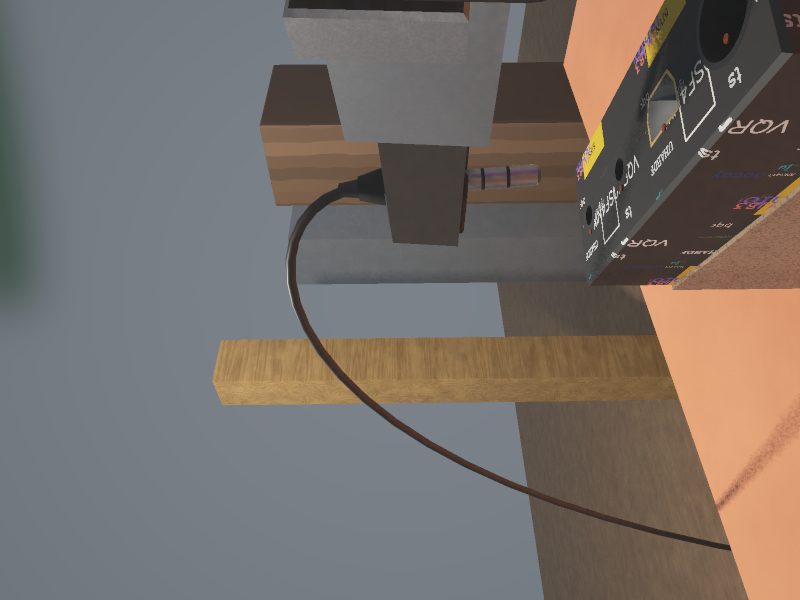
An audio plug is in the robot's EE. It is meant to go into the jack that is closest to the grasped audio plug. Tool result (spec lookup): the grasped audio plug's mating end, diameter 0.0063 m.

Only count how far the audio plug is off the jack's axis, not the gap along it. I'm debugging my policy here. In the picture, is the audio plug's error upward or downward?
Downward
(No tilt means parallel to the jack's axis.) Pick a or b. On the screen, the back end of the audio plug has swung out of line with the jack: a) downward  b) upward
a
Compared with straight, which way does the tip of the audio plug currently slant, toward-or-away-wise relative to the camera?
Toward the camera
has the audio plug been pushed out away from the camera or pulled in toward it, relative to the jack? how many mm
pulled in toward the camera, 3 mm
